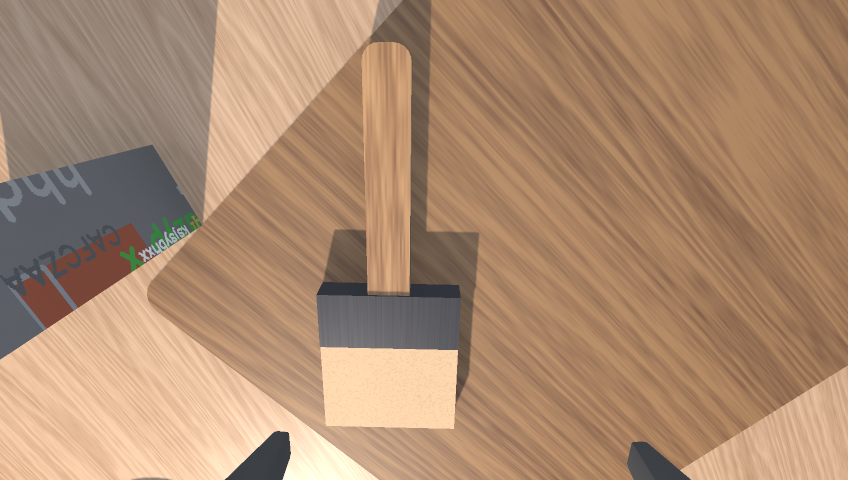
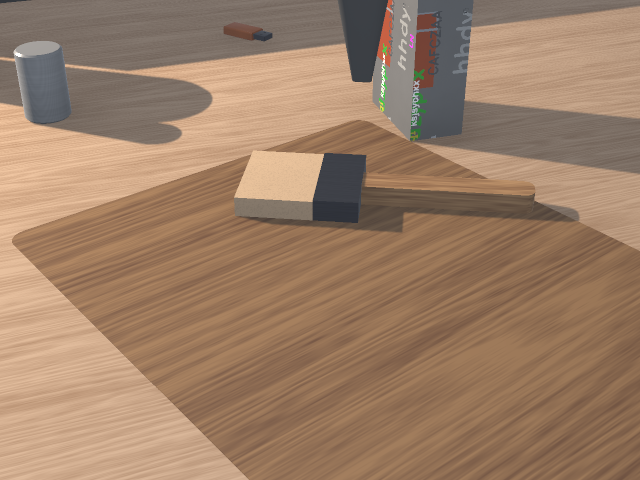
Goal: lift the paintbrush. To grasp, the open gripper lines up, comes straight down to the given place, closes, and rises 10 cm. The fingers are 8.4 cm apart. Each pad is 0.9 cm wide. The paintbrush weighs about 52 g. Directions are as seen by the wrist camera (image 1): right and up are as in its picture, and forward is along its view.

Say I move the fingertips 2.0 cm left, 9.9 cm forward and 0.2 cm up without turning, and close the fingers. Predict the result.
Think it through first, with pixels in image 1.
Open fingertips: [310, 343] and [491, 348]
Their height above the table: 0.6 cm
Way in: clear.
The fingers overlap it by 0.7 cm from their tips.
Width at the pads: 6.2 cm
Once gripped, the pads press on it head-on.
Weight: about 52 g
Center of mass: [389, 302], 2.1 cm horizontally from the middle of where it's gripped
The pads can hold that.
Answer: It's held firmly, and lifts cleanly.

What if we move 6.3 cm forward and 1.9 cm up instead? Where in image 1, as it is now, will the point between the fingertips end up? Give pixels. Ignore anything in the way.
[446, 324]

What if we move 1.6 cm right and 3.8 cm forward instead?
[500, 396]

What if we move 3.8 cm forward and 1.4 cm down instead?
[450, 437]
